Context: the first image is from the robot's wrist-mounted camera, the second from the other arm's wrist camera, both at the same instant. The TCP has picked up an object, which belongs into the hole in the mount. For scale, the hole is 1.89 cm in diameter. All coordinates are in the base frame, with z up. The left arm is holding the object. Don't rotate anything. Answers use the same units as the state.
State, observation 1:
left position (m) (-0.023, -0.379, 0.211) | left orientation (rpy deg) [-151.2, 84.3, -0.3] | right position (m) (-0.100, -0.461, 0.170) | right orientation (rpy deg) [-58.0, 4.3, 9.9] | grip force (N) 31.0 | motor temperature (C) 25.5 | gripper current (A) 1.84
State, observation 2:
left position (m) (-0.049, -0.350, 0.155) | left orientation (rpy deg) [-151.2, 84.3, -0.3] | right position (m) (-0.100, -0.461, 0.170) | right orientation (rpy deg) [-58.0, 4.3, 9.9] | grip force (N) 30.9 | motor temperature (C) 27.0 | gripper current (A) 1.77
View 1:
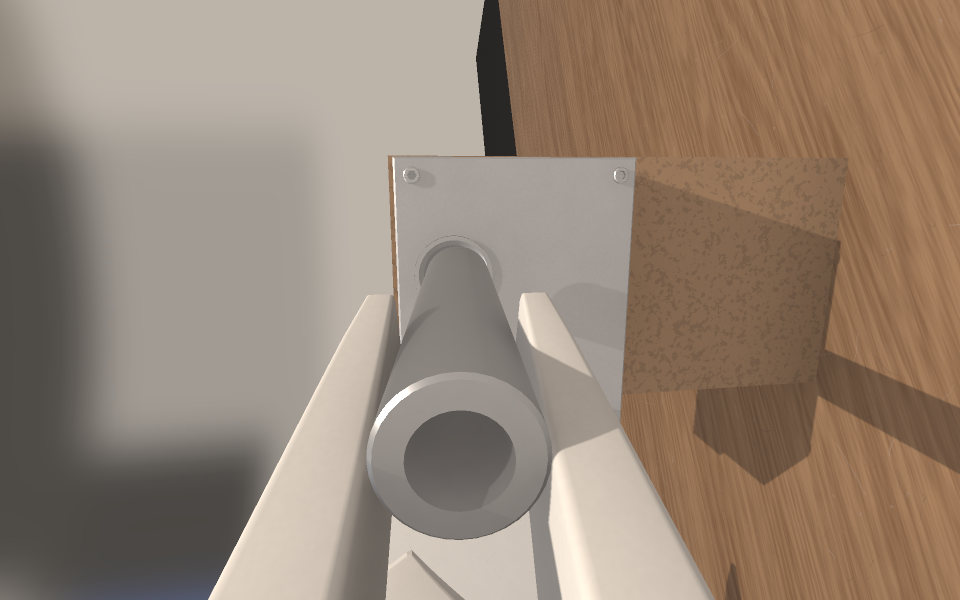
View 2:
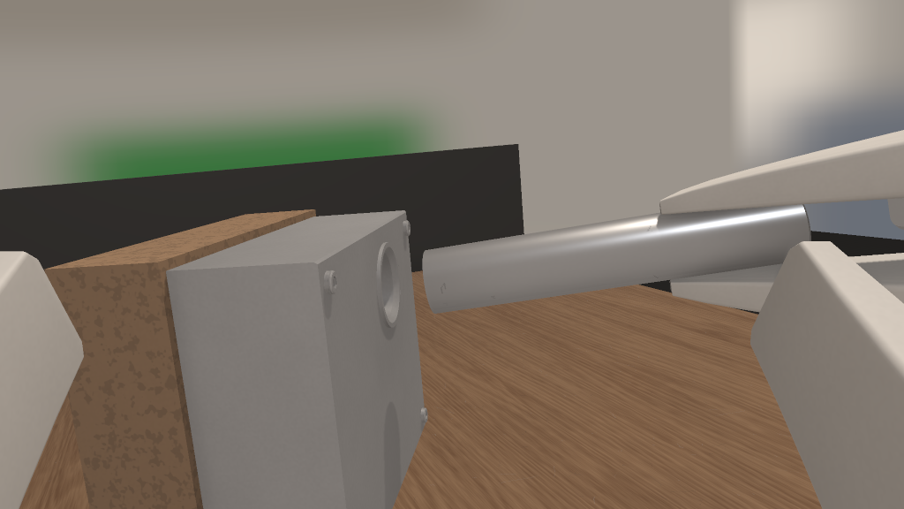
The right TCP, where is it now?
(-0.100, -0.461, 0.170)

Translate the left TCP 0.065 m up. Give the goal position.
(-0.049, -0.350, 0.220)
